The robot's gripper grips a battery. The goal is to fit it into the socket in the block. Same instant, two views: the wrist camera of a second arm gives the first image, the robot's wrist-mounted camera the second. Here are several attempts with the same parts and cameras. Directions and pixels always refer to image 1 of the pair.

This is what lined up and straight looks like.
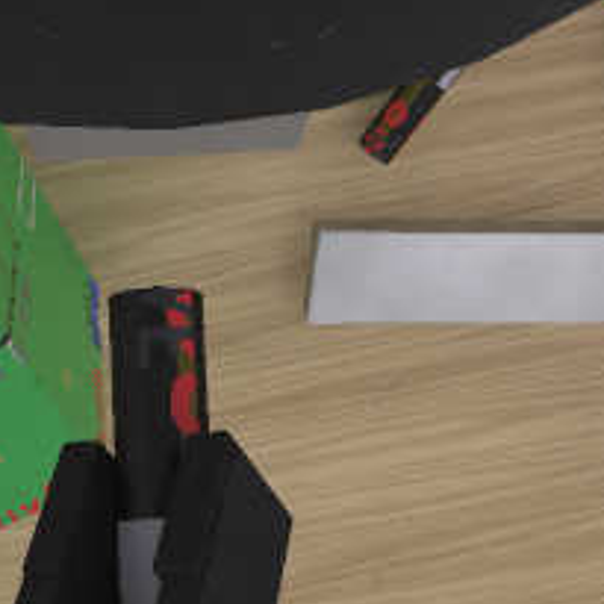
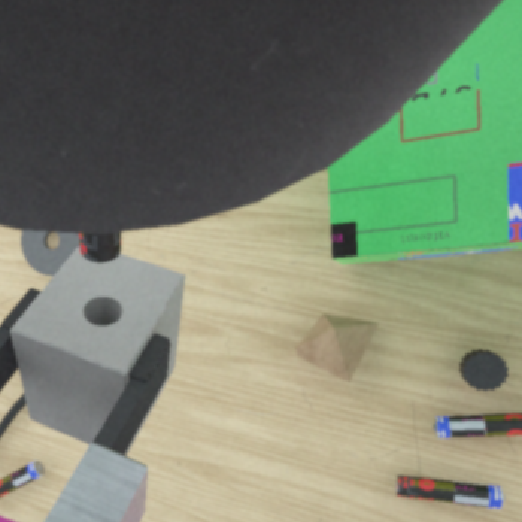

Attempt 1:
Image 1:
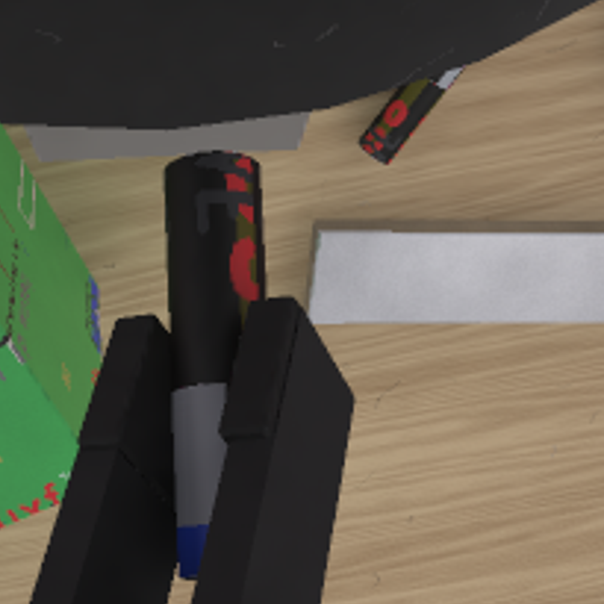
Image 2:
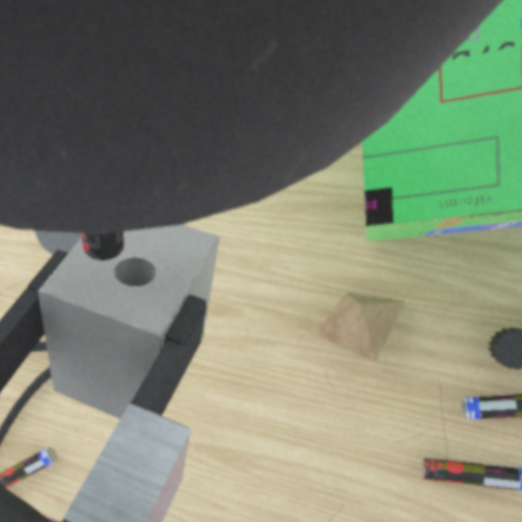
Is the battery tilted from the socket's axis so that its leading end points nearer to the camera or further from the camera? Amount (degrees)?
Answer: 4 deg further
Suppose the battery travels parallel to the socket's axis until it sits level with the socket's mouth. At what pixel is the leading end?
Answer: (207, 80)

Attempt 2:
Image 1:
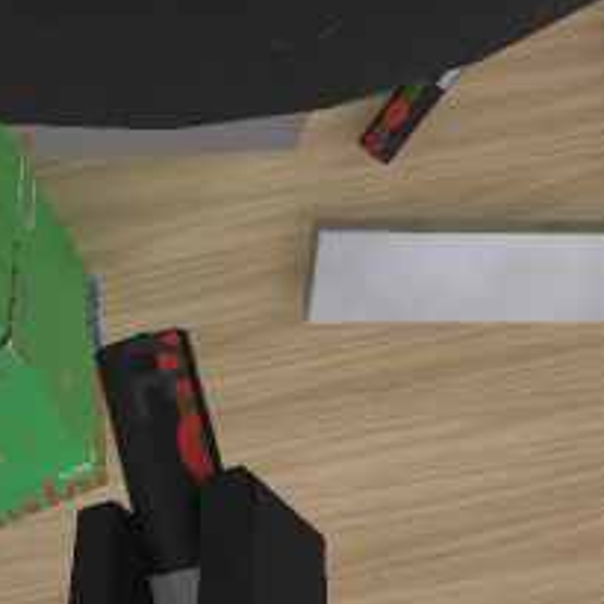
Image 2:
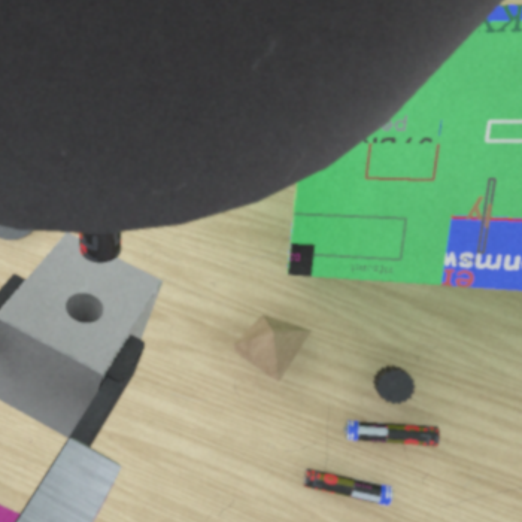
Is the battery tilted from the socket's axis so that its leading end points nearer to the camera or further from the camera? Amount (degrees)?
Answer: 1 deg further
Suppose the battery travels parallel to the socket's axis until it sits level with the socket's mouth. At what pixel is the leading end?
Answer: (128, 89)

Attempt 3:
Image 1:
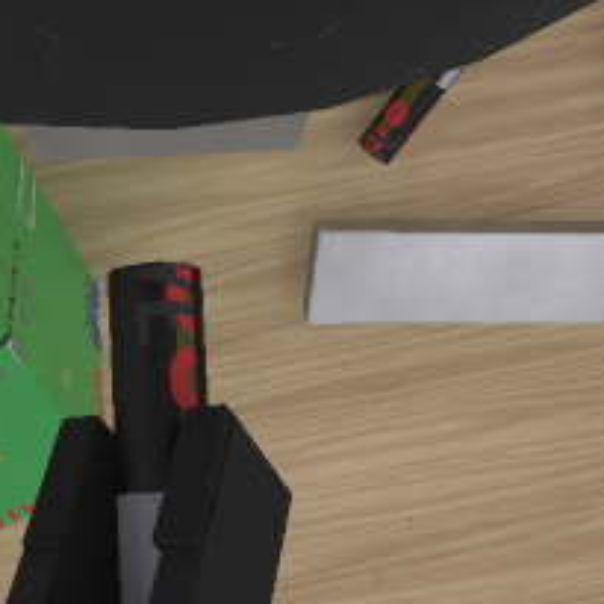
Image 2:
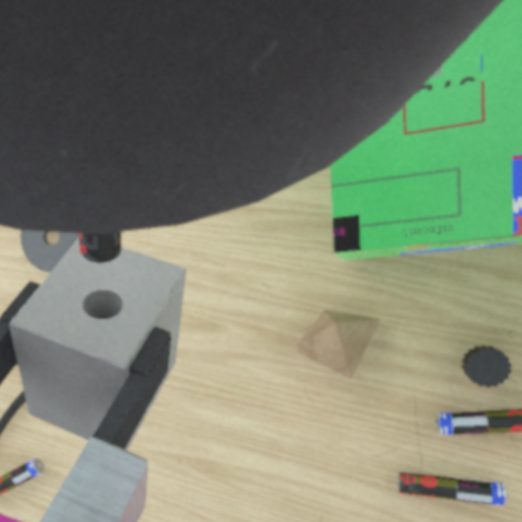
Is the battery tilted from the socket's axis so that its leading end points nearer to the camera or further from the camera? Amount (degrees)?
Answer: 0 deg
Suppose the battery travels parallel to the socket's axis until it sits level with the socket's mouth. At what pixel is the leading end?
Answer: (146, 97)

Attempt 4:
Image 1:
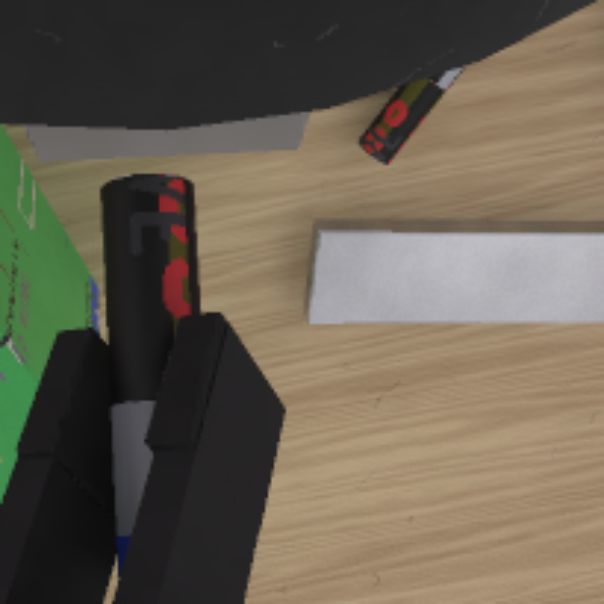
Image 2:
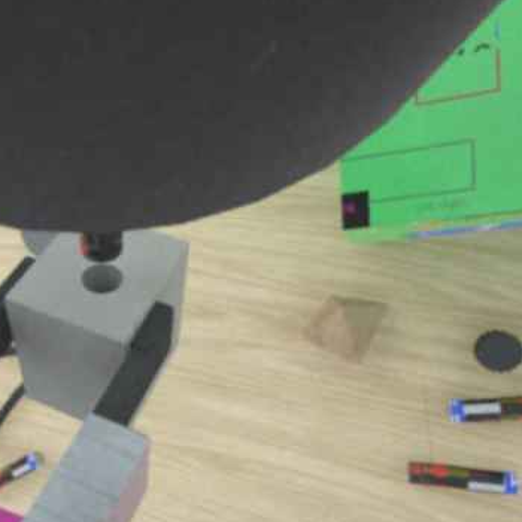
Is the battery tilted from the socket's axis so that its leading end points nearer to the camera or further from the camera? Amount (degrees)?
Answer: 0 deg
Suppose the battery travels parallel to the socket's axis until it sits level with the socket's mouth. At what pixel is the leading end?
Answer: (143, 97)

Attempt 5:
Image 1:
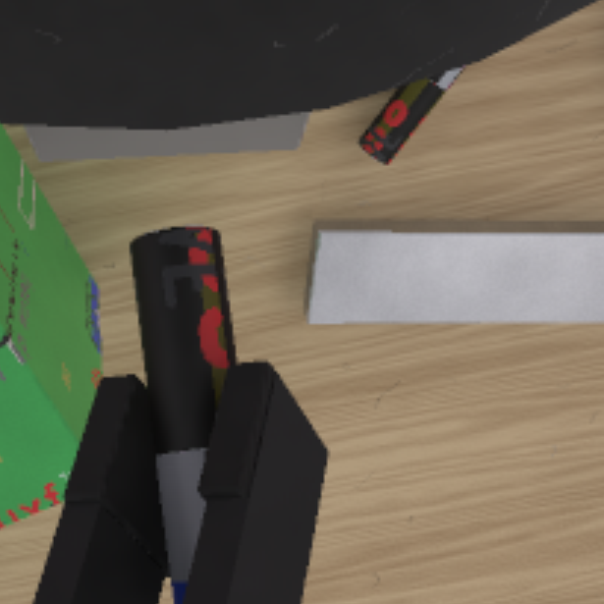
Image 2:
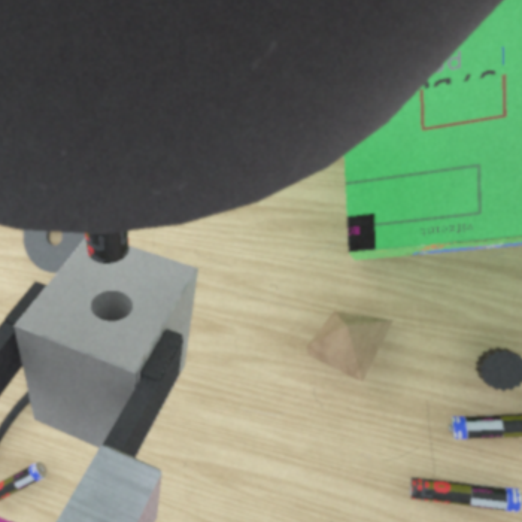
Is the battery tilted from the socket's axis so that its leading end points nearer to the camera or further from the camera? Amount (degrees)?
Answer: 0 deg
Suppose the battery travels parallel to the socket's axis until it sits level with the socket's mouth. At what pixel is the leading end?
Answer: (168, 106)
